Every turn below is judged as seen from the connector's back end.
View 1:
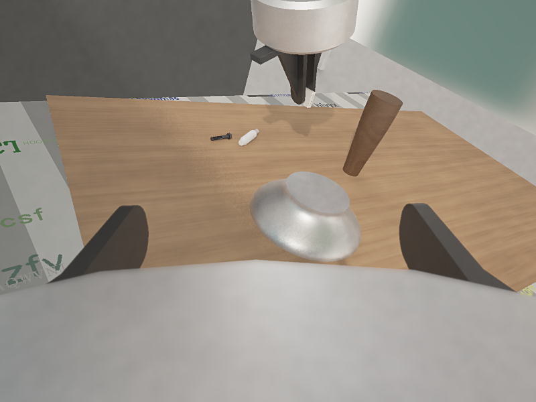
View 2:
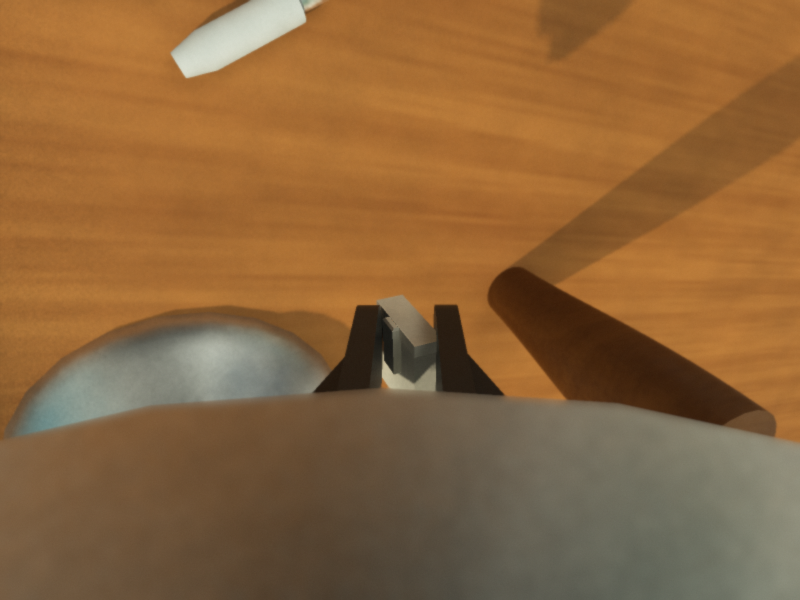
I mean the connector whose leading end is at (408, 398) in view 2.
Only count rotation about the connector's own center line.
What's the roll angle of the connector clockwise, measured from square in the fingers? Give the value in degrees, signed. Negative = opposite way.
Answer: -24
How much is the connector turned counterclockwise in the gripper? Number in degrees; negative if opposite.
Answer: 24
